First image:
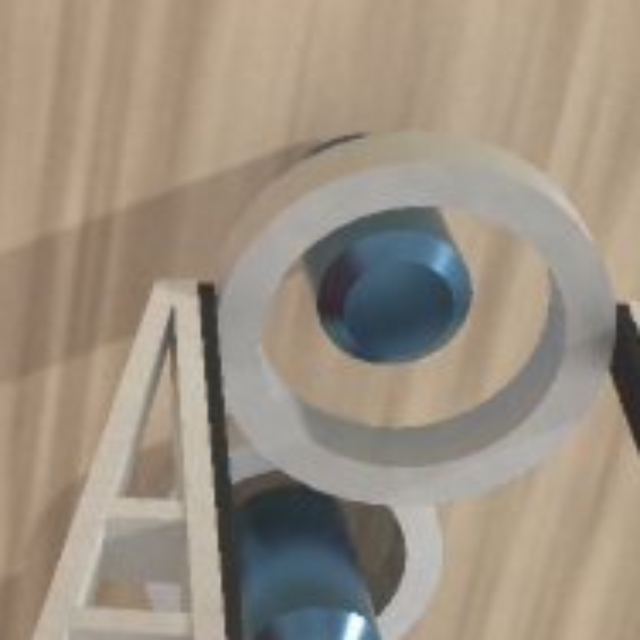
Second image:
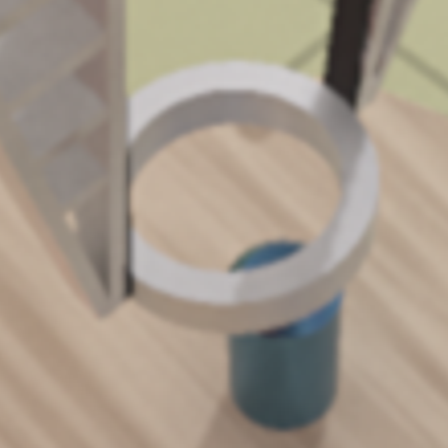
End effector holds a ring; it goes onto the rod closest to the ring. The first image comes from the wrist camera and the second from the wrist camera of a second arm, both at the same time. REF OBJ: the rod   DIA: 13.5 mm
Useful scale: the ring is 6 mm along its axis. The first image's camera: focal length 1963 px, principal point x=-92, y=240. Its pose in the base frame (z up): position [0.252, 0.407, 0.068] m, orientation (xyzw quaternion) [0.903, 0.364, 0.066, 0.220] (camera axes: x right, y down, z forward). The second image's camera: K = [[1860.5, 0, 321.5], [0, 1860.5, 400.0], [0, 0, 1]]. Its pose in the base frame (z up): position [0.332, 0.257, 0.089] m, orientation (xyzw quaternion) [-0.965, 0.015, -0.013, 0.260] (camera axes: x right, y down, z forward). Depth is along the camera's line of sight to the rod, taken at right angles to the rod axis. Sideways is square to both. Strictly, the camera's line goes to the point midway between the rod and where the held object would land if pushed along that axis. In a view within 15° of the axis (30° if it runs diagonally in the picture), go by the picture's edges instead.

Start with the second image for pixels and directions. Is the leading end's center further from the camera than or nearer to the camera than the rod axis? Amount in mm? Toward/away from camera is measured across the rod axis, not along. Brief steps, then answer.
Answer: The second image: leading end at x=234, y=212, rod at x=283, y=278
The first image: leading end at x=401, y=304, rod at x=398, y=309
Let g be the gap along the axis, d the offset away from the second image's camera, and s the offset to the right in the second image
s ≈ -5.2 mm
In the second image it looks 7.1 mm out along the axis: 0.56 g + 0.83 d + 0.02 s = 7.1
In the first image it looks -0.3 mm out along the axis: 0.51 g - 0.33 d + 0.8 s = -0.3
Solving: g = 9.2 mm, d = 2.5 mm
Final answer: Further, 2.5 mm
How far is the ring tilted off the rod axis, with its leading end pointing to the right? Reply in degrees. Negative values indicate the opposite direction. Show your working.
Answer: Leading end at x=234, y=212
10 mm back along its center line: x=229, y=156
If it were straight, that would be at x=232, y=154
The difference has a component of 3.4 px to the left
At about 9.68 px/mm, that's 3.4 / 9.68 = 0.4 mm
Its tail end leans asin(0.4 / 10) = 2° that way, so its leading end points to the right
Final answer: 2
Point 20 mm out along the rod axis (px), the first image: x=445, y=431
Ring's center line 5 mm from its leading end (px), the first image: x=410, y=333
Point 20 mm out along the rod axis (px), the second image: x=283, y=168
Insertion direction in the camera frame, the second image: [-0.02, 0.50, 0.86]
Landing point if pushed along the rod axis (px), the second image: x=236, y=260
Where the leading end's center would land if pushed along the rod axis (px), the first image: x=381, y=253
